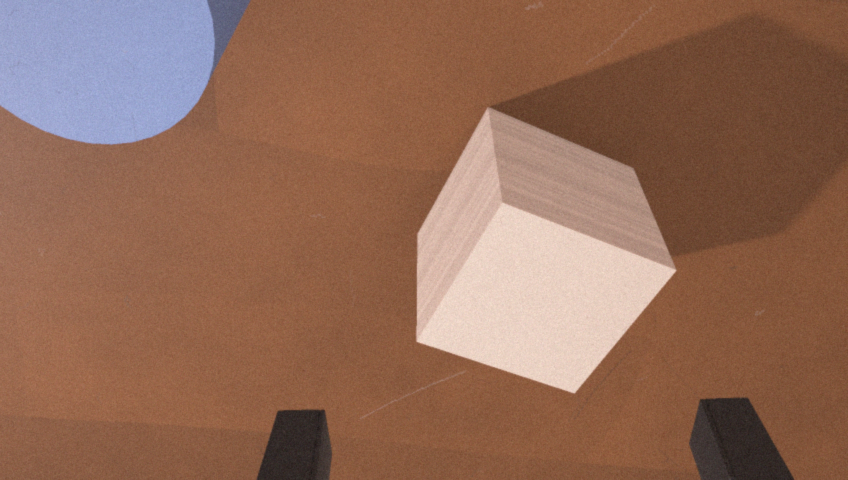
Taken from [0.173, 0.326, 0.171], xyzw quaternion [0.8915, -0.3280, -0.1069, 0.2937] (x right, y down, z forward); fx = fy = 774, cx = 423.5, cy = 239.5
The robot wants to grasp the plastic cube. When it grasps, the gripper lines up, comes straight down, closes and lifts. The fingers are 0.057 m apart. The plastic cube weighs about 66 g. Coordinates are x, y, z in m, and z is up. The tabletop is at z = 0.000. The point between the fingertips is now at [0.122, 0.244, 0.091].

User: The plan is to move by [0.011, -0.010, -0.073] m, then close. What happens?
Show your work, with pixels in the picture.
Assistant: Open fingertips: [423, 182] and [668, 173]
Their height above the table: 0.017 m
Way in: clear.
The fingers overlap it by 0.025 m from their tips.
They meet a corner or a slope.
That's too steep for friction to hold.
Answer: It slips out as the fingers close.
